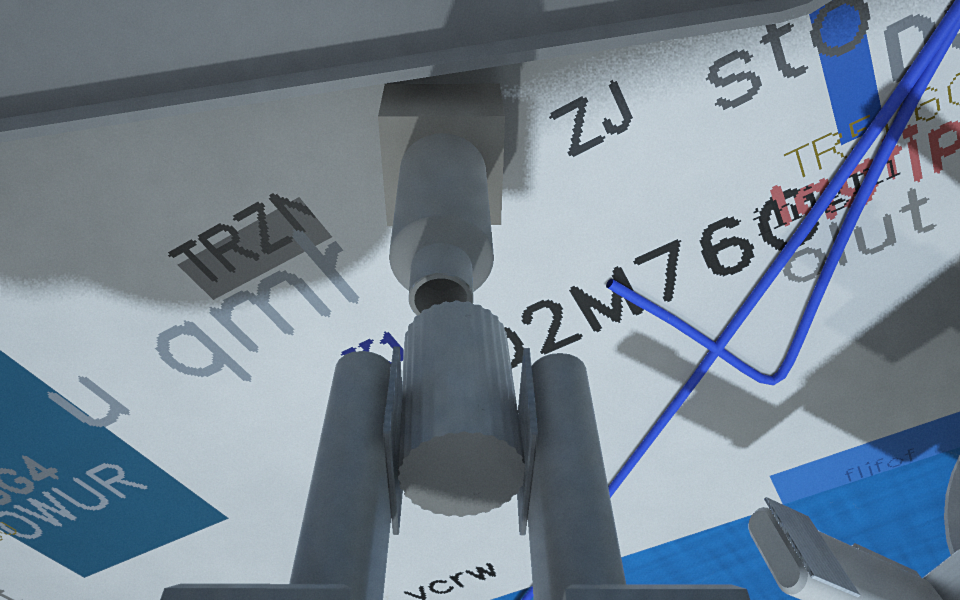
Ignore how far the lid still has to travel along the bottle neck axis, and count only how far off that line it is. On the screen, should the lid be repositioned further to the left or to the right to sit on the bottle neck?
It should be repositioned further to the left.
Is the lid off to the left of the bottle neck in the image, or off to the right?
It's off to the right.
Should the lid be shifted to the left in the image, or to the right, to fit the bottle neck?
It should be shifted to the left.
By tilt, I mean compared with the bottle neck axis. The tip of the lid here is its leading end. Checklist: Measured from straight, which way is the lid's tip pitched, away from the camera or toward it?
The tip is pitched 2° away from the camera.
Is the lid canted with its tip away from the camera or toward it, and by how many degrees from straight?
Tip away from the camera, 2°
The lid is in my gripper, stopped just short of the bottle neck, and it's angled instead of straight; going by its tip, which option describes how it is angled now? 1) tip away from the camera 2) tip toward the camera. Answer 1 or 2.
1
